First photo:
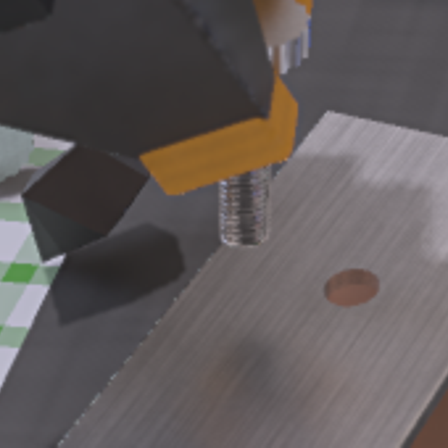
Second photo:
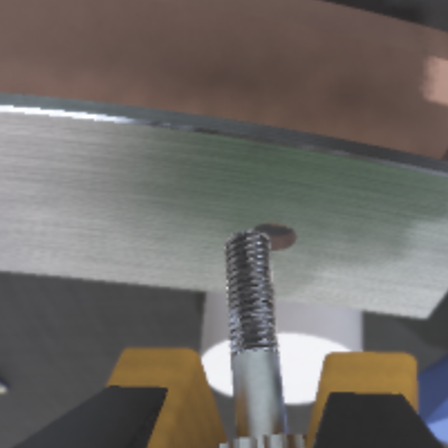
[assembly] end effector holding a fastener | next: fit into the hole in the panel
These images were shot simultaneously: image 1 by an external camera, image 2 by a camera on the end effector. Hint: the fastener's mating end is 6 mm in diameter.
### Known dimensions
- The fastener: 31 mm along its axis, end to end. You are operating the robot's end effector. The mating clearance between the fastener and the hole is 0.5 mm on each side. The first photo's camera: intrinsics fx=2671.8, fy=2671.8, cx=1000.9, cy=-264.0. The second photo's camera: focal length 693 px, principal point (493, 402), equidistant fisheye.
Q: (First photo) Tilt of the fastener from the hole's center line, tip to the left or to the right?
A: Left

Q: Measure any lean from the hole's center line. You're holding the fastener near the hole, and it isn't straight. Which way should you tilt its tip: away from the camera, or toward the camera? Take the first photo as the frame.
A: away

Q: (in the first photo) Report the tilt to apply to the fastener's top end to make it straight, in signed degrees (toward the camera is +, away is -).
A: +5°

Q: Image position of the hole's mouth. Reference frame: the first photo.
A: (351, 287)

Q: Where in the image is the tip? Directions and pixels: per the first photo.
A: (244, 235)

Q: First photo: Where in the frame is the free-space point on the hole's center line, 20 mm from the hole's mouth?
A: (338, 163)

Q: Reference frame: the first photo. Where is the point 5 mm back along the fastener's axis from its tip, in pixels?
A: (245, 201)

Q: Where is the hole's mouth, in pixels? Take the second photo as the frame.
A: (273, 237)

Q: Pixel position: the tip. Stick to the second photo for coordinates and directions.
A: (247, 241)

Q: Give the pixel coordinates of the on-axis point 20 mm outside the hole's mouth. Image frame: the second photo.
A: (265, 360)

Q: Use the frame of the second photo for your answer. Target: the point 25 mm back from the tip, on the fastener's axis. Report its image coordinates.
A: (262, 435)

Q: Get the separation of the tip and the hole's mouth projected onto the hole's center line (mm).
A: 9 mm

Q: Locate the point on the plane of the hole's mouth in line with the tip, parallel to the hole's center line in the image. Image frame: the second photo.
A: (253, 184)

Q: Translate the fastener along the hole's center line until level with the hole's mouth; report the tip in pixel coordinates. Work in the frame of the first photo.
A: (252, 293)
